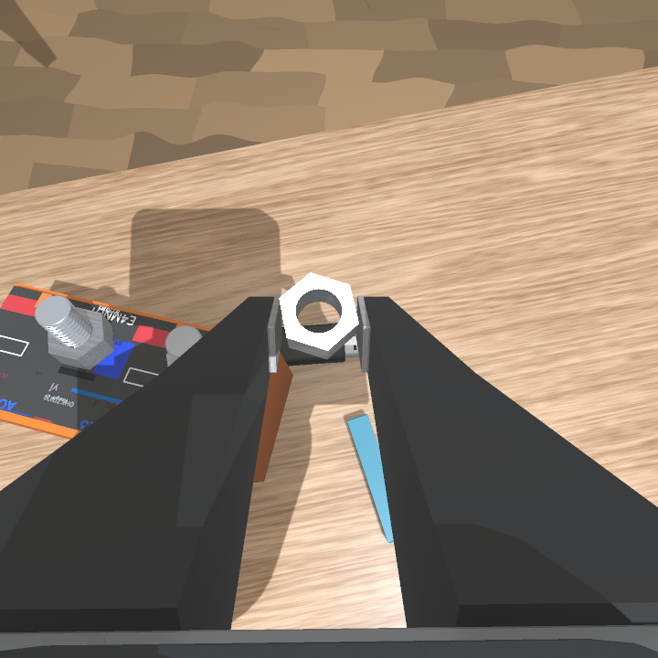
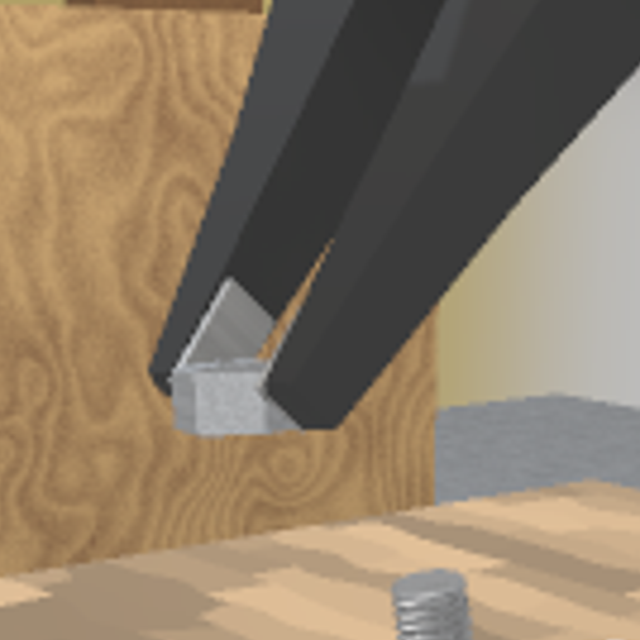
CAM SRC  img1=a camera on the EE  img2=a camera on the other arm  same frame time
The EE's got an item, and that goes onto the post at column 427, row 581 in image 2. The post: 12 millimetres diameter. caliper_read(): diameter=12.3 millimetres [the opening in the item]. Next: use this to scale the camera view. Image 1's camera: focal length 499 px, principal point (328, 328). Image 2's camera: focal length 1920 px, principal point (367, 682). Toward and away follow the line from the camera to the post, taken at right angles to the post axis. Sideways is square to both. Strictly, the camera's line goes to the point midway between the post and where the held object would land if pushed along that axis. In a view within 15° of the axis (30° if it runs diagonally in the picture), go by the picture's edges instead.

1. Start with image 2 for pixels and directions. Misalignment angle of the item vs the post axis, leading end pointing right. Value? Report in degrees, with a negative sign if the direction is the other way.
-6.8
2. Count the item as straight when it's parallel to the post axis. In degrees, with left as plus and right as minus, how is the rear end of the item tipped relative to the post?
-6.8°
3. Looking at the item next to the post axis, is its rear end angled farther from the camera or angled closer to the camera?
Farther
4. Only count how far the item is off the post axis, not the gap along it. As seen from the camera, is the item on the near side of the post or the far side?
far
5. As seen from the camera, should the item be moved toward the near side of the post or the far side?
near
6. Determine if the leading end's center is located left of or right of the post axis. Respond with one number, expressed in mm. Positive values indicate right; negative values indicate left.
-25.7
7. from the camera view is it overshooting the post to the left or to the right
to the left
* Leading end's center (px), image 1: (318, 322)
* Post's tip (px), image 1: (182, 341)
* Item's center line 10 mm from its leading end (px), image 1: (318, 310)
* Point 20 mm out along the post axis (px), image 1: (164, 311)
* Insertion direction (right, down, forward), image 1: [0.00, 0.45, 0.90]
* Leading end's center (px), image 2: (240, 428)
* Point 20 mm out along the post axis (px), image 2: (410, 456)
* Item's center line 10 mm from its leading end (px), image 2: (237, 367)
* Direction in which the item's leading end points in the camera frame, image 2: [0.03, 0.97, 0.25]
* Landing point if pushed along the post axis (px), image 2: (259, 537)
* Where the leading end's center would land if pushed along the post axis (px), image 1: (320, 350)
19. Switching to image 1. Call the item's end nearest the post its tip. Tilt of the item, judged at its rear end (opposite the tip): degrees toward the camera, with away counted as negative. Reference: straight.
9.6°
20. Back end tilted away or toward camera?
toward
